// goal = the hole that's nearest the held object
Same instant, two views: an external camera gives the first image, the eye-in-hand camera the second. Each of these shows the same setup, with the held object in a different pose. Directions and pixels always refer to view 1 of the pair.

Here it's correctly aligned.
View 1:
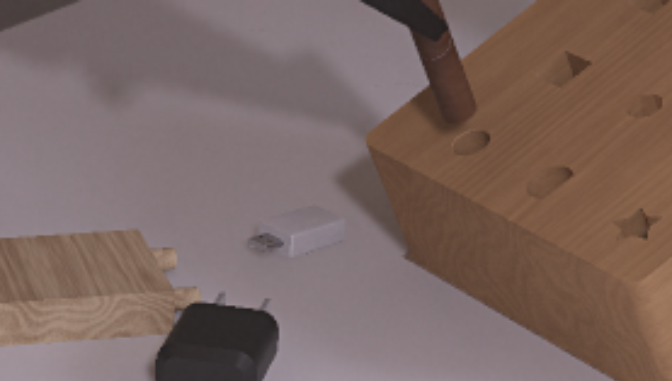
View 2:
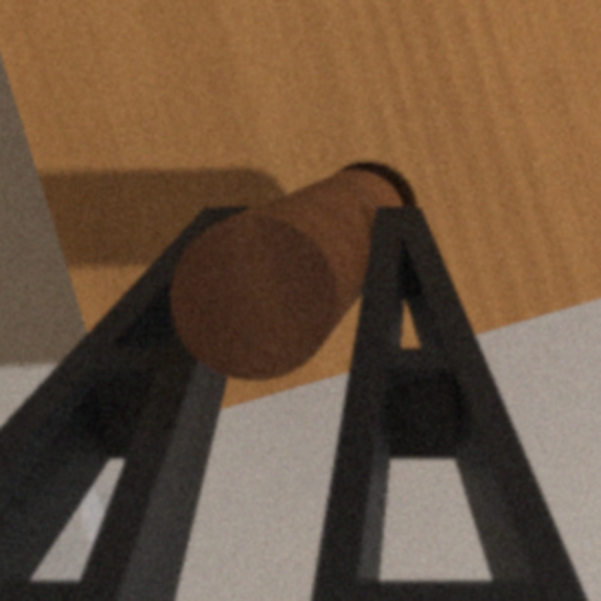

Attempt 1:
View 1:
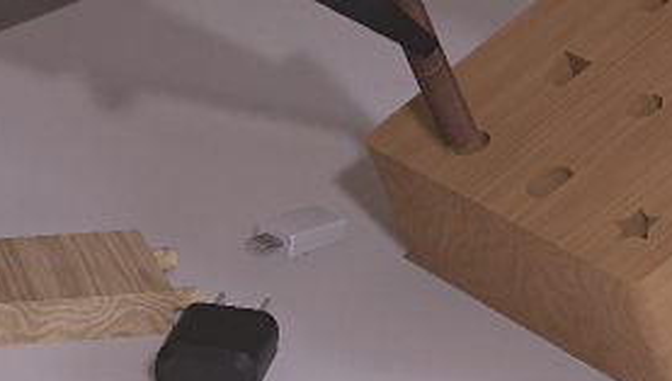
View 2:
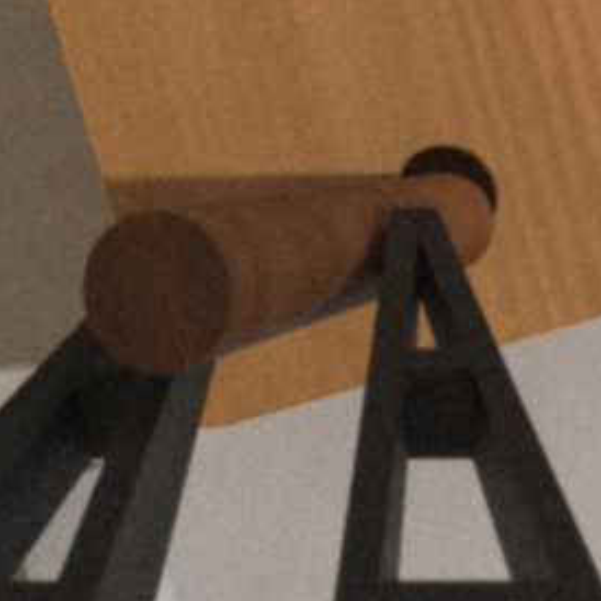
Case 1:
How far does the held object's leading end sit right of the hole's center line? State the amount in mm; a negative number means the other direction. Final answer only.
-2.1
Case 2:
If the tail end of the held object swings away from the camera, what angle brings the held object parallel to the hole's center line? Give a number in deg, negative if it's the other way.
-15
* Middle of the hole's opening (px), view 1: x=470, y=142
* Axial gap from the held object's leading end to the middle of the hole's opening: 3.6 mm
